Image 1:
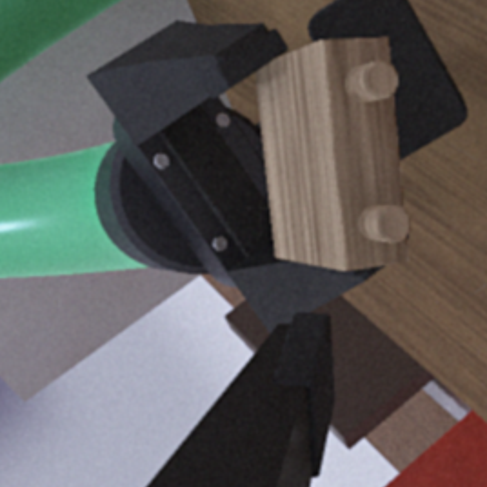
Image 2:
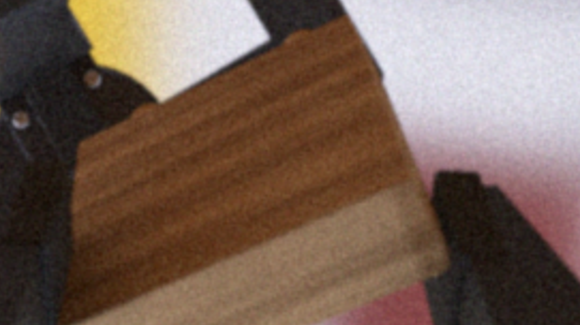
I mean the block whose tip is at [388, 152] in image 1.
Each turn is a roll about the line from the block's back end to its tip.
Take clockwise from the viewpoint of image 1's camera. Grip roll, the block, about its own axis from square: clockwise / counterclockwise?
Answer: clockwise
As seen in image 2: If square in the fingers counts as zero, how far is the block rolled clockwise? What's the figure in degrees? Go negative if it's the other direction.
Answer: -28
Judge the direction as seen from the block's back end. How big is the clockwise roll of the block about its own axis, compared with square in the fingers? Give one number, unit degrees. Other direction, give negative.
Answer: -28
